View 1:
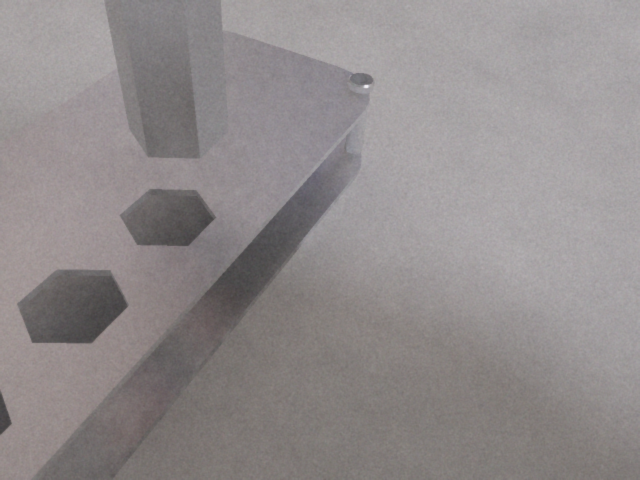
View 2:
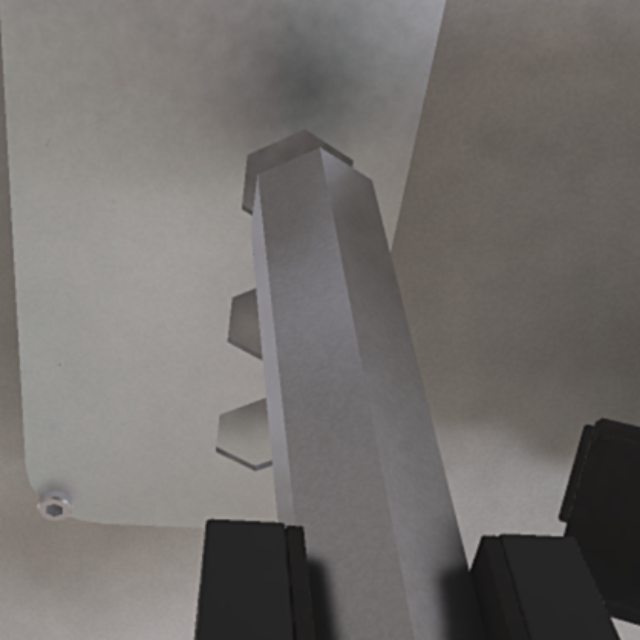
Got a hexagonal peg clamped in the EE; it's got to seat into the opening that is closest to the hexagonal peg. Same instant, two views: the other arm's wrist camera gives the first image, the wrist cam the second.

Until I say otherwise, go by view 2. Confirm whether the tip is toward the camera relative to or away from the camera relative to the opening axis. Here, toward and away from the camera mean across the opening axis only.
toward
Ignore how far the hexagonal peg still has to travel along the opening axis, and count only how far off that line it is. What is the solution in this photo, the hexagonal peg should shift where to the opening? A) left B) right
A
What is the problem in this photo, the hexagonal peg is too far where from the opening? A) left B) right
B
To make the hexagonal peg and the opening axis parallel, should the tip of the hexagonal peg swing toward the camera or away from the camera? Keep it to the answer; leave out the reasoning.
away
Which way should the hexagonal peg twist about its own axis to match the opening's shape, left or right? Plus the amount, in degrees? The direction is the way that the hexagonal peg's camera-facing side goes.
0 degrees
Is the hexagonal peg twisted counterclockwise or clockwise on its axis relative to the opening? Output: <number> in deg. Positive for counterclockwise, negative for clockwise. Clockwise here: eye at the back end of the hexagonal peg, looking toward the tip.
0
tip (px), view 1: (179, 130)
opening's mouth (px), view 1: (168, 216)
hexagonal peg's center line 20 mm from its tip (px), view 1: (166, 32)
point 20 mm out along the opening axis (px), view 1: (157, 132)
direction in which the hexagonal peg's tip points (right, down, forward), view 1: [-0.05, 0.68, 0.73]
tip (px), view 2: (310, 205)
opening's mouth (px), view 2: (296, 185)
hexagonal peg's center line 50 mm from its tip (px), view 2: (353, 465)
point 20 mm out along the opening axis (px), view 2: (307, 255)
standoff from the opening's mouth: 16.8 mm
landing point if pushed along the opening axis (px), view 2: (301, 149)
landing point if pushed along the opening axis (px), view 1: (186, 198)
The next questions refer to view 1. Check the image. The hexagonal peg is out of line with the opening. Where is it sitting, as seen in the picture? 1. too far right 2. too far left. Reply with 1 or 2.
1
